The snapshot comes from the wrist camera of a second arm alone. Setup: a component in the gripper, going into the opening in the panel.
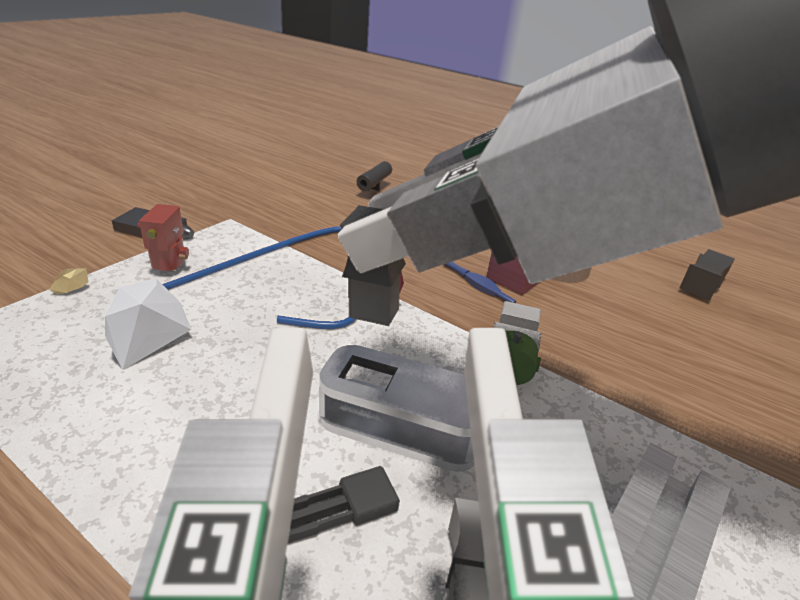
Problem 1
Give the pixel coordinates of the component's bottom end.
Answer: (374, 314)

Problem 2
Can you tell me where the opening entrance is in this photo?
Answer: (368, 372)

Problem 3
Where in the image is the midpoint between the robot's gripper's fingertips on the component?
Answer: (365, 233)

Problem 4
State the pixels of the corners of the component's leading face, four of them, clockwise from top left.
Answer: (360, 303), (397, 311), (388, 326), (350, 318)

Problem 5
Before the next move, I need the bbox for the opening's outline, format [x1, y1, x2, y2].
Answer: [340, 356, 395, 389]

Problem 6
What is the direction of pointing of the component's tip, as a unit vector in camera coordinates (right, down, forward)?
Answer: [-0.03, 0.83, 0.55]

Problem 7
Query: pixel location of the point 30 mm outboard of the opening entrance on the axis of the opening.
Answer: (372, 322)

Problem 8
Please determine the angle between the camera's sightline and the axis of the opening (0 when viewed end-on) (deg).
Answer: 48 degrees

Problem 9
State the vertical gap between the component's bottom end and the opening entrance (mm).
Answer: 29.3 mm

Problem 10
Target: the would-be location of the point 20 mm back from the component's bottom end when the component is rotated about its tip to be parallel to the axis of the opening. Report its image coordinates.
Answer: (376, 277)

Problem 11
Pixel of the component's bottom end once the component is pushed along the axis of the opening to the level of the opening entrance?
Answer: (370, 363)

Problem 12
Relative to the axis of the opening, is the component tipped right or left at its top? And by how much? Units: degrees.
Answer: left, 3 degrees

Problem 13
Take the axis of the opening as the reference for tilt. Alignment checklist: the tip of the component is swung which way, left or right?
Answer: right

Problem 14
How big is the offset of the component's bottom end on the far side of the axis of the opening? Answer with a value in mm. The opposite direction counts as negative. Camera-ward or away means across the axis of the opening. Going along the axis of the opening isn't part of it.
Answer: 6.7

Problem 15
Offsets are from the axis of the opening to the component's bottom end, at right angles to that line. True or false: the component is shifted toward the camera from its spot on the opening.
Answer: False

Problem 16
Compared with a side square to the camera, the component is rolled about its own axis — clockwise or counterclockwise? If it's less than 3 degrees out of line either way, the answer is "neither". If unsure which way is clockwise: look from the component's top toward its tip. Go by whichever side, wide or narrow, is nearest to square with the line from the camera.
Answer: clockwise

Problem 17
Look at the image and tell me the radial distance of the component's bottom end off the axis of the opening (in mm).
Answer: 6.7 mm

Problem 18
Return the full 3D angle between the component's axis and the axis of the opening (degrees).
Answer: 3 degrees
